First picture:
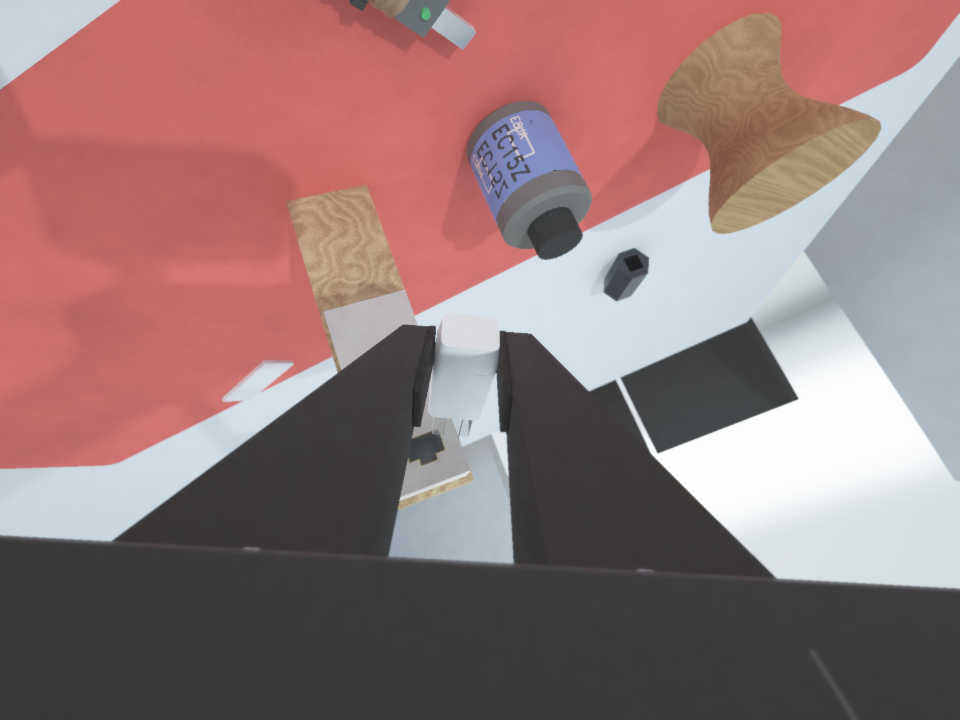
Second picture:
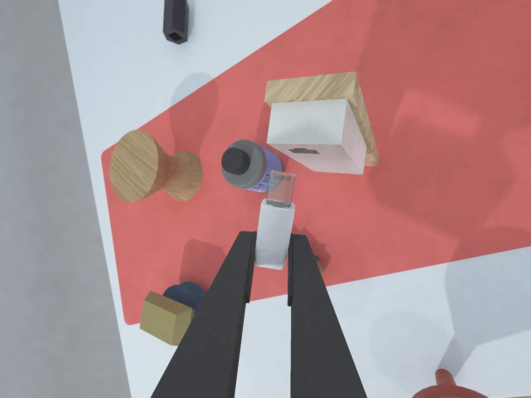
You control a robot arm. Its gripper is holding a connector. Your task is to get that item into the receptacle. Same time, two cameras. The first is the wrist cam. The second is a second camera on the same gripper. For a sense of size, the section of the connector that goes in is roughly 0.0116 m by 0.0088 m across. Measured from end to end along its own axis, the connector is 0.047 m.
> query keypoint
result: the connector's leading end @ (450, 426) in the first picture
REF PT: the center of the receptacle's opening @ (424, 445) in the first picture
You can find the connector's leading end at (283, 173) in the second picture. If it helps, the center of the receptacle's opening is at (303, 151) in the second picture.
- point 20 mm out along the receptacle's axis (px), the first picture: (425, 434)
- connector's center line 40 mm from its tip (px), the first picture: (466, 349)
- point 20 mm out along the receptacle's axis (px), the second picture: (298, 196)
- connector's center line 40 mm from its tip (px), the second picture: (271, 249)
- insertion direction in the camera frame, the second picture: [0.13, -0.99, 0.01]
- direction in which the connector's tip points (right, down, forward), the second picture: [0.13, -0.95, -0.29]
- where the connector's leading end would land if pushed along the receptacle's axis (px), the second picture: (285, 151)
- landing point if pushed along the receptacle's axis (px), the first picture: (448, 432)

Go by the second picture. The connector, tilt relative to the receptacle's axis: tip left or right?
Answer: right

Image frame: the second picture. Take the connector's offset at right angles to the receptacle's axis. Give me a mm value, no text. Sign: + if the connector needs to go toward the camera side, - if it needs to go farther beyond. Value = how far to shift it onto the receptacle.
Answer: 4.8

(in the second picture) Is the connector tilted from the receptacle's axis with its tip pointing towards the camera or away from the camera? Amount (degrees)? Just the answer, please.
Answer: towards, 17.7°

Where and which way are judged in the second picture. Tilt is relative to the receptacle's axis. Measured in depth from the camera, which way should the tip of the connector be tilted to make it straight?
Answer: Away from the camera

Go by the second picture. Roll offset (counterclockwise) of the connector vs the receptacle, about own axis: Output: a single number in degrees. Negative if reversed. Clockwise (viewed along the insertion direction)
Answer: -23.4
